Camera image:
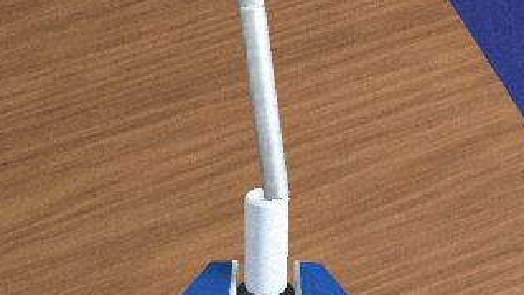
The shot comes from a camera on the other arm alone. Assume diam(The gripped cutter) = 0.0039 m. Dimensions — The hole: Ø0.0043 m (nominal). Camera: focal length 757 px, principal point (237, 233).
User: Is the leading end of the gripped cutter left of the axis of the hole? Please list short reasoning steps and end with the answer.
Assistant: Leading end at (276, 197), hole at (266, 195)
Gap along the axis ≈ 1.9 mm
Pushed straight in, it lands at (276, 208)
Its miss has a component of 9.6 px right
Scale that way ≈ 6.45 px/mm
Offset = 9.6 / 6.45 = 1.5 mm
=> No

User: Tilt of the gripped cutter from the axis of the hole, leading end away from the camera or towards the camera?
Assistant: Towards

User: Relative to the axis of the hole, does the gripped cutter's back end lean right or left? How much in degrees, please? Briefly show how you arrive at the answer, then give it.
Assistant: Leading end at (276, 197)
20 mm back along its center line: (258, 63)
If it were straight, that would be at (279, 66)
The difference has a component of 20.9 px left
At about 7.11 px/mm, that's 20.9 / 7.11 = 2.9 mm
Its back end leans asin(2.9 / 20) = 8° that way, so its leading end points right
=> Left, 8 degrees

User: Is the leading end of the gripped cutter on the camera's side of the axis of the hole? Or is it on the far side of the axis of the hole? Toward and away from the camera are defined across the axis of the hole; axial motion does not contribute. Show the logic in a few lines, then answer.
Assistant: Leading end at (276, 197), hole at (266, 195)
Gap along the axis ≈ 1.9 mm
Pushed straight in, it lands at (276, 208)
Its miss has a component of 13.1 px towards the camera
Scale that way ≈ 2.71 px/mm
Offset = 13.1 / 2.71 = 4.8 mm
=> Camera's side

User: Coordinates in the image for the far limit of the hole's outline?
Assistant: (267, 189)

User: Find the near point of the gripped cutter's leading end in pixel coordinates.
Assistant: (276, 201)

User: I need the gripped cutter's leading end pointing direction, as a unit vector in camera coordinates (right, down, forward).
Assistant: [0.14, 0.93, 0.33]
